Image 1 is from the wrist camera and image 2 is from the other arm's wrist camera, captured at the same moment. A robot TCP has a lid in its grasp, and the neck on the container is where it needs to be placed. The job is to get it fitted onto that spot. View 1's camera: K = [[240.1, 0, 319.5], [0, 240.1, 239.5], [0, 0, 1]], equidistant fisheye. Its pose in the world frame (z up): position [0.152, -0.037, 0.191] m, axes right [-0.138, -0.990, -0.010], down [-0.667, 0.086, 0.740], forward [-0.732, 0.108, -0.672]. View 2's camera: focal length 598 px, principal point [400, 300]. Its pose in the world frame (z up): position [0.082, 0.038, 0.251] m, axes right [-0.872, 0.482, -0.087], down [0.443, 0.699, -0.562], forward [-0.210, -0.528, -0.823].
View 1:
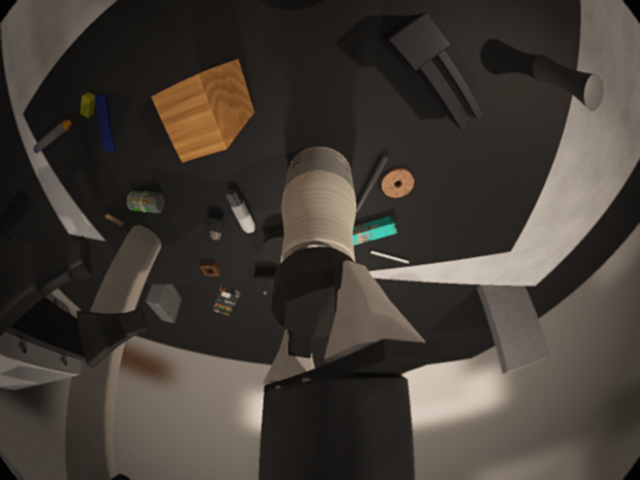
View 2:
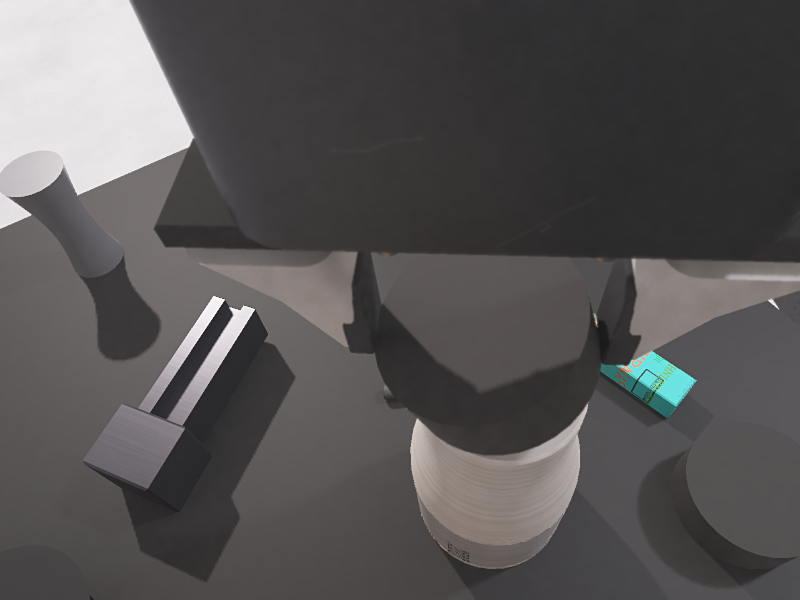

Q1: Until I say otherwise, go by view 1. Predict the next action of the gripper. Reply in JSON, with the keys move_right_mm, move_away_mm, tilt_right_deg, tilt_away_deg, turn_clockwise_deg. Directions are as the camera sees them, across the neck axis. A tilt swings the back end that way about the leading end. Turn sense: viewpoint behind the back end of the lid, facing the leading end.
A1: {"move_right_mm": 0.0, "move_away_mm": 1.8, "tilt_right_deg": -4, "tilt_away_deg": 17, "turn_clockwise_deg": 0}
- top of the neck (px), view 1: [317, 264]
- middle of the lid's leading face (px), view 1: [317, 282]
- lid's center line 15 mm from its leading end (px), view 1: [319, 301]
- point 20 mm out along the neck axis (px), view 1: [317, 292]
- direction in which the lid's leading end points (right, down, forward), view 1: [-0.07, -0.51, 0.86]
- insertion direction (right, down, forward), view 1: [0.01, -0.74, 0.67]
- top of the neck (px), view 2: [501, 381]
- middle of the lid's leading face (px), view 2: [498, 357]
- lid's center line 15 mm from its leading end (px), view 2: [481, 330]
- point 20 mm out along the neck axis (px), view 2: [506, 344]
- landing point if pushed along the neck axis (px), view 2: [495, 383]
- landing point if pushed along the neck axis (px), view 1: [317, 263]
